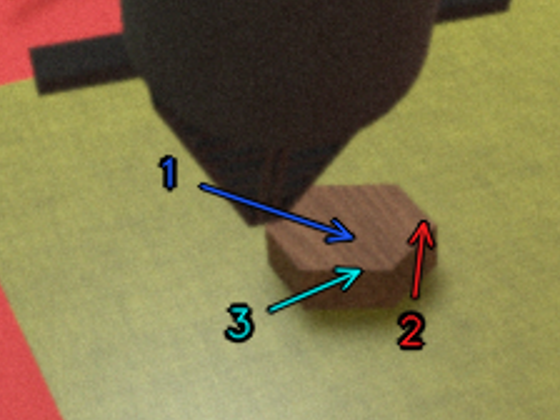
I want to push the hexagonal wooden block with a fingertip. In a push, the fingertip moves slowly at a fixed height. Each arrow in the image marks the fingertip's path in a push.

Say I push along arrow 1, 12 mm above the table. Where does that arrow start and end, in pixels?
From (201, 186) to (350, 237)

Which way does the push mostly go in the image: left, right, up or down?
right

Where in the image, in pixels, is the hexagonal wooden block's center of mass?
(351, 245)

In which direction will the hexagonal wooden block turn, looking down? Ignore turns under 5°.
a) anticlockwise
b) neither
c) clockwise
b
